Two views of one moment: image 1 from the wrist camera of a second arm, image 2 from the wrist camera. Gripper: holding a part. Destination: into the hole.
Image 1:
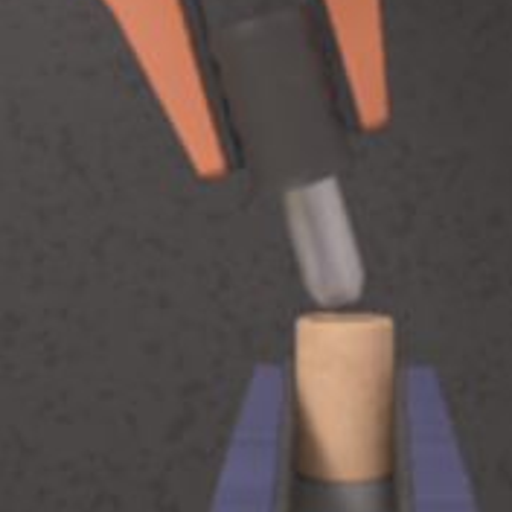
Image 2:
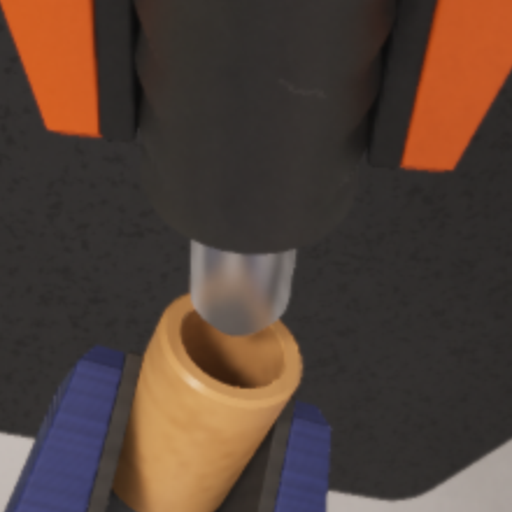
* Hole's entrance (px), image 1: x=345, y=318
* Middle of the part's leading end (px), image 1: x=340, y=299
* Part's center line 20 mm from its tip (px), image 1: x=293, y=138
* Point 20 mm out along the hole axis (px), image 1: x=346, y=146
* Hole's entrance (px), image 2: x=234, y=343
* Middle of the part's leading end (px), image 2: x=238, y=309
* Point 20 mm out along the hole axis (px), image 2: x=348, y=136
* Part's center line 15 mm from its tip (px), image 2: x=250, y=171
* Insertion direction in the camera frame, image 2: [-0.38, 0.65, 0.66]
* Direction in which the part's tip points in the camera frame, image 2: [-0.08, 0.56, 0.83]
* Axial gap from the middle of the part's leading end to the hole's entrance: 2 mm
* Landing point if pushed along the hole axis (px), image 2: x=228, y=326
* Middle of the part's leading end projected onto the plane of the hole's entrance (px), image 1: x=340, y=317
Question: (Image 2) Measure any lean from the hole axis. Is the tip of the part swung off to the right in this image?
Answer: Yes.
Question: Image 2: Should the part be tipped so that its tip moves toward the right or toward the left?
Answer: Its tip should move toward the left.
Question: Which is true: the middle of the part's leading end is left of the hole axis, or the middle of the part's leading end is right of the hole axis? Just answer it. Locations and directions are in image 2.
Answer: Left
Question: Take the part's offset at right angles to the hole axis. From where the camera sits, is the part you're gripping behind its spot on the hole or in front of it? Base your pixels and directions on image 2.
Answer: Behind
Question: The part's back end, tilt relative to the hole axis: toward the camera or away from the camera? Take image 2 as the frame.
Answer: Toward
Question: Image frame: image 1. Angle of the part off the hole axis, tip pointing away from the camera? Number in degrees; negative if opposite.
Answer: +11
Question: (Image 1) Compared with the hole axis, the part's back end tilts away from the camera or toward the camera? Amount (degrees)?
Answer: Toward, 11°
